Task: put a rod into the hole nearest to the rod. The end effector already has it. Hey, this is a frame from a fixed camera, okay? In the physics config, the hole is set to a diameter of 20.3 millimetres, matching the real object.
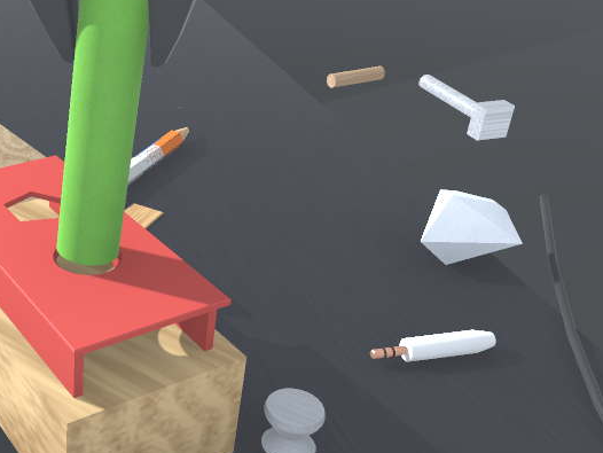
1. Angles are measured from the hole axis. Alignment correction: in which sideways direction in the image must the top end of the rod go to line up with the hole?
Left

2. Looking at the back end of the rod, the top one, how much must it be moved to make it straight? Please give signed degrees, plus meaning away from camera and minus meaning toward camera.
-3°

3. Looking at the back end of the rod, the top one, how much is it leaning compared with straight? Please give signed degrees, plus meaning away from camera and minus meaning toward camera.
+3°
